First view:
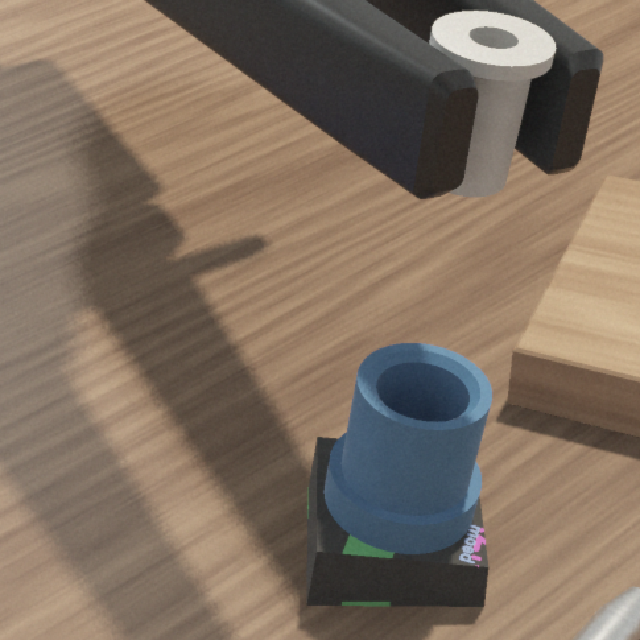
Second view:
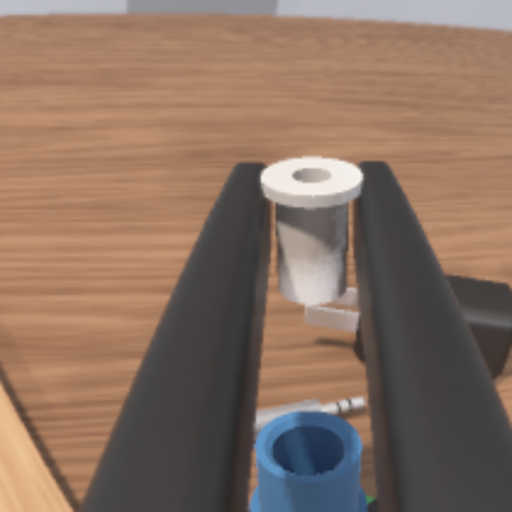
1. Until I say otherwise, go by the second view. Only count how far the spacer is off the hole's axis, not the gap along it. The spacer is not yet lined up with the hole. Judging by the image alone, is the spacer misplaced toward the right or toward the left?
Toward the right
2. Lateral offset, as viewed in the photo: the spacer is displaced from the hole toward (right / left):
Right
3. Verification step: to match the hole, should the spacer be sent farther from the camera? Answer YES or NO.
YES
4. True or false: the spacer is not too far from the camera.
True
